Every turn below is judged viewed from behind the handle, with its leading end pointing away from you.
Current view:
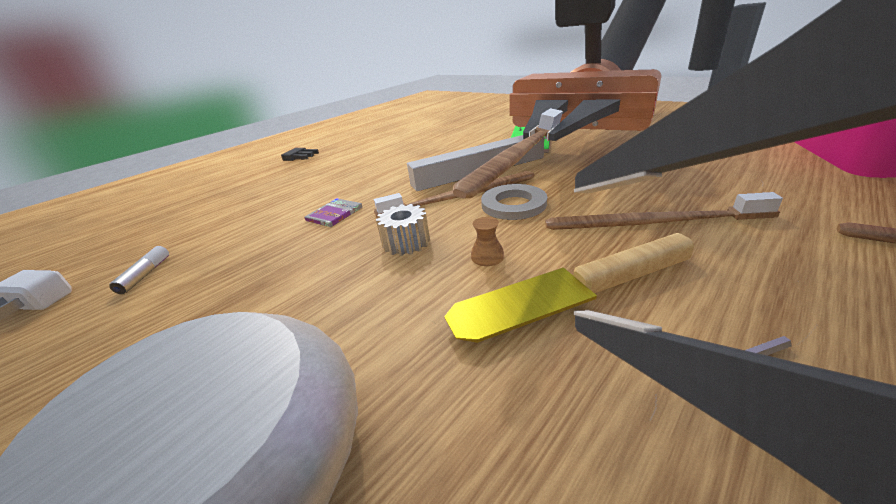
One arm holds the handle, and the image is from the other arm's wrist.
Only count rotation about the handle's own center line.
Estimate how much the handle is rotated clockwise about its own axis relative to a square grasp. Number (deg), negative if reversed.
-10.9
